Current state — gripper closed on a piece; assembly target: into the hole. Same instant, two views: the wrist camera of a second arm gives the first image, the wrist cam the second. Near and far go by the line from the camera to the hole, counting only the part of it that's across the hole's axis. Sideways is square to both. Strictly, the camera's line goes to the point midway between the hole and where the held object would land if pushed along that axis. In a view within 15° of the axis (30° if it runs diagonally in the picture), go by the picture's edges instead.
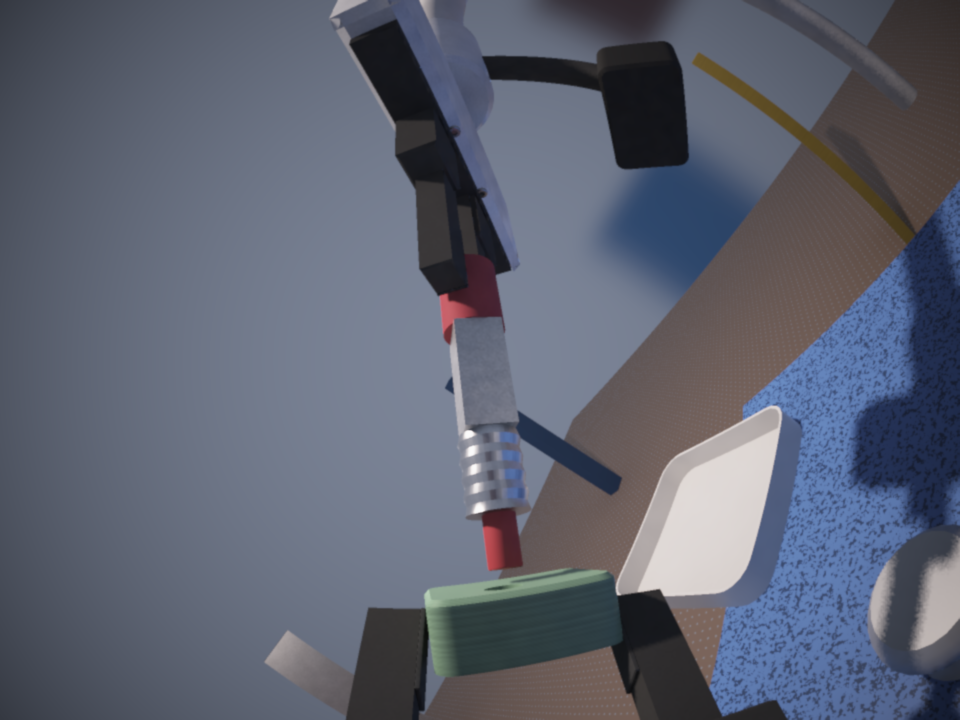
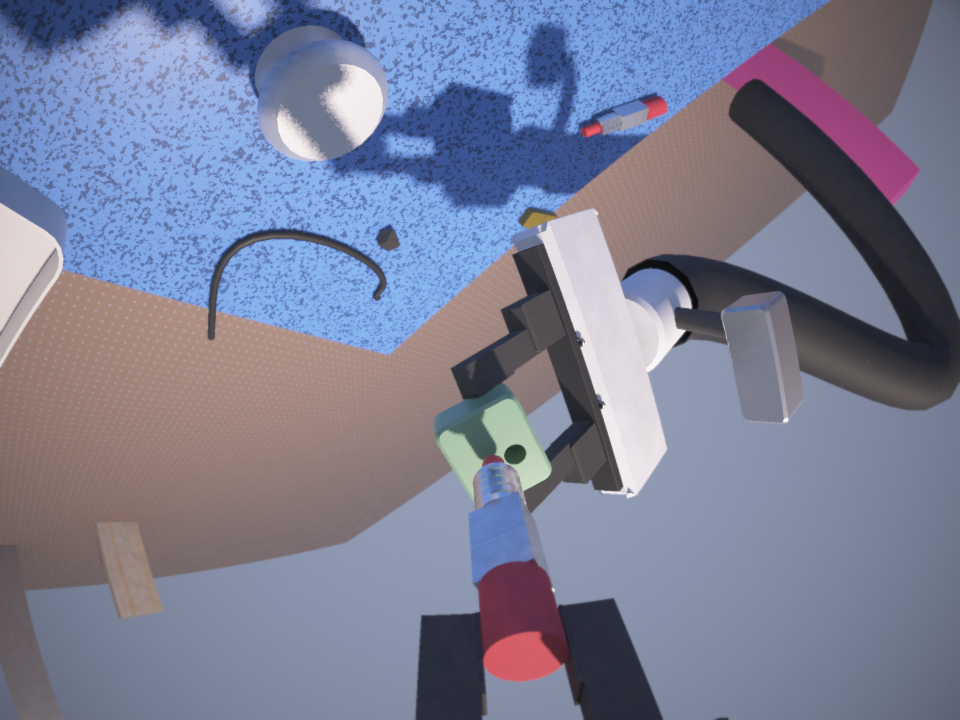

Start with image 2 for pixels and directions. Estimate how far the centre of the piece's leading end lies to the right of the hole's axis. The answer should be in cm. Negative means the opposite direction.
-0.9

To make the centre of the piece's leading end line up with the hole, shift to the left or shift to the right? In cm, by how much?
right, 0.9 cm
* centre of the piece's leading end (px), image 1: [505, 568]
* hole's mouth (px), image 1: [503, 587]
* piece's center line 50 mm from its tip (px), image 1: [481, 385]
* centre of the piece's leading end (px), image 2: [493, 464]
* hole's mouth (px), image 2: [515, 454]
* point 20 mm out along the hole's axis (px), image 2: [528, 478]
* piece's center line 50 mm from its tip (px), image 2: [507, 547]
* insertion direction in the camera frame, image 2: [-0.16, -0.24, 0.96]
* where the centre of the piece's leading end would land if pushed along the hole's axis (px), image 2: [491, 460]
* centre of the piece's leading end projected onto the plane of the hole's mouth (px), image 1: [507, 582]

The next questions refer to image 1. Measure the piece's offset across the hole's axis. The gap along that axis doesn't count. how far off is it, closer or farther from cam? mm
farther, 9 mm

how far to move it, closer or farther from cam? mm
closer, 9 mm
